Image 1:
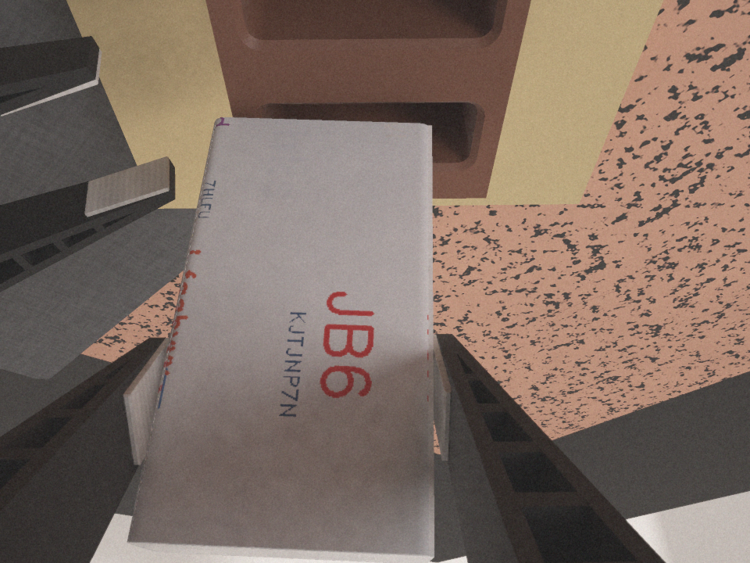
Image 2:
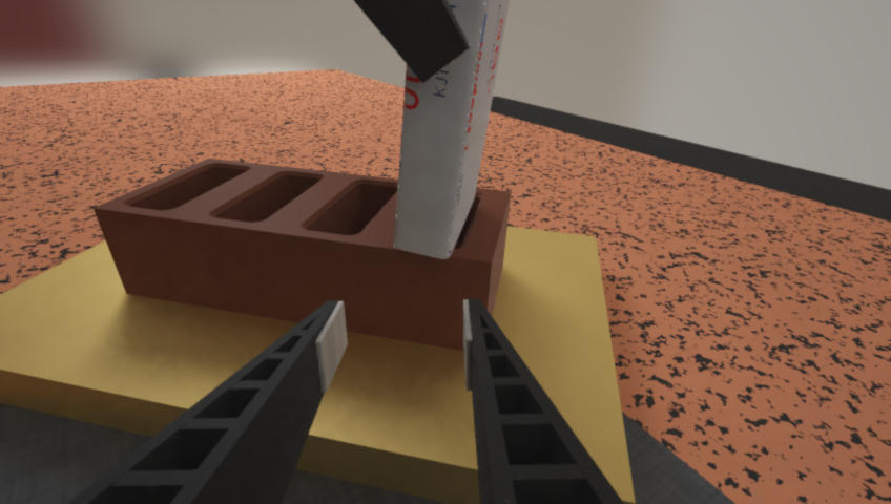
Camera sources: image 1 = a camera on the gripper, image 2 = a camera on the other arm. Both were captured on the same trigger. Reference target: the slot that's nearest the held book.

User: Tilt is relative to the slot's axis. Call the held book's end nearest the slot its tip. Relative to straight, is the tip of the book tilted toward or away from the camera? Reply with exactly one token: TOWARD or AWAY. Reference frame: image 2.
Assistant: AWAY
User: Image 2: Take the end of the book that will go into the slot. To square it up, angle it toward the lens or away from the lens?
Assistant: Toward the lens
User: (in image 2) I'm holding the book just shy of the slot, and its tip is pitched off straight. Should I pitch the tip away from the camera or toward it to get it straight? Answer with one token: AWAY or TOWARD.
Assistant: TOWARD
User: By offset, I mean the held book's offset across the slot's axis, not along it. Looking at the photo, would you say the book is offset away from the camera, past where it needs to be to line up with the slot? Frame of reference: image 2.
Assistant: No
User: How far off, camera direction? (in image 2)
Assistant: 13.3 mm too close to the camera.
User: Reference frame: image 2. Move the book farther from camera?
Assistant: Yes
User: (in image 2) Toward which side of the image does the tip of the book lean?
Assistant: Left
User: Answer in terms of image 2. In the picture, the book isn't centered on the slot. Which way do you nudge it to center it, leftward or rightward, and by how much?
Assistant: Rightward, 3.6 mm
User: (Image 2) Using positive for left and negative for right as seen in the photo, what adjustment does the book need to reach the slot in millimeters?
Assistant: -3.6 mm
